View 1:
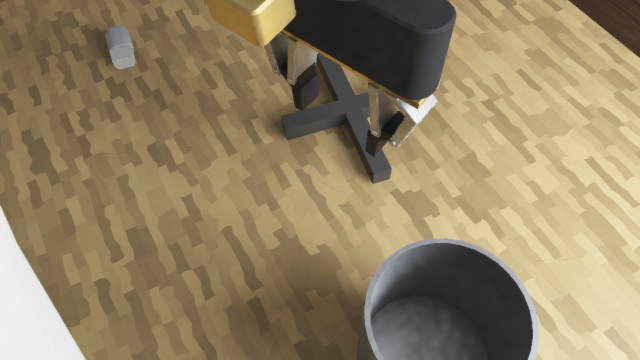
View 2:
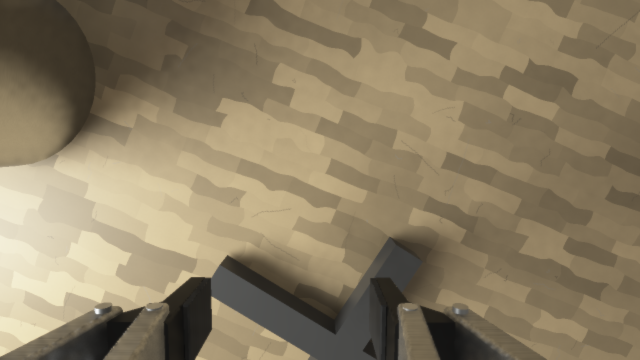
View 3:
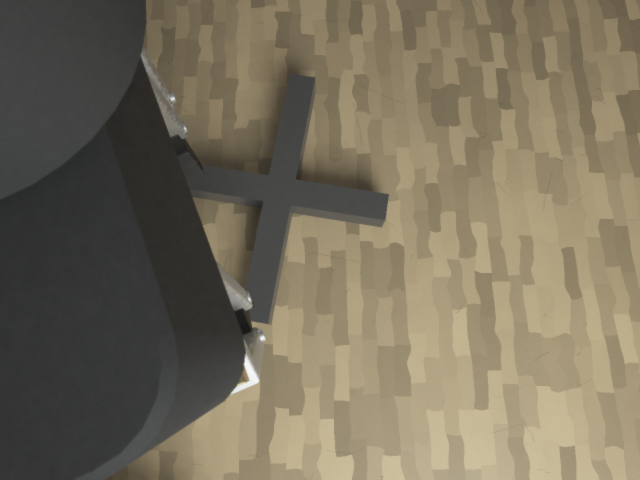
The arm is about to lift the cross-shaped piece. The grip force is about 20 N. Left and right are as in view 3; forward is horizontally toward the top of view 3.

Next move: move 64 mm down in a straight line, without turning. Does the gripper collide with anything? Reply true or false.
true
